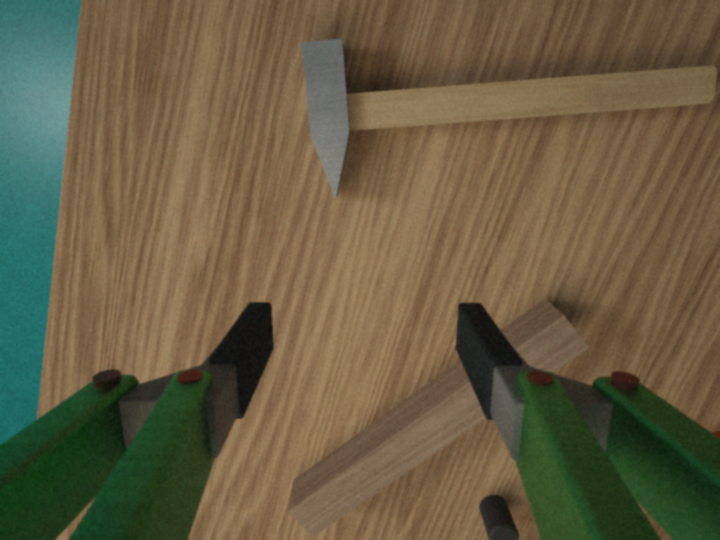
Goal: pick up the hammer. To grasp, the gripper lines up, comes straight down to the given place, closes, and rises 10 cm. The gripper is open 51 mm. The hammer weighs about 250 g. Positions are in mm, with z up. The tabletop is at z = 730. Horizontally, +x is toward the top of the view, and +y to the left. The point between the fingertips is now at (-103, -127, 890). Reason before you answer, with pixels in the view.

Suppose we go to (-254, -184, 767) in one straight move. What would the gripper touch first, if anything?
Path of the gripper's tip: (364, 326) to (456, 477)
Height above the table: 160 mm to 37 mm
Nothing is in the way.
Answer: Nothing
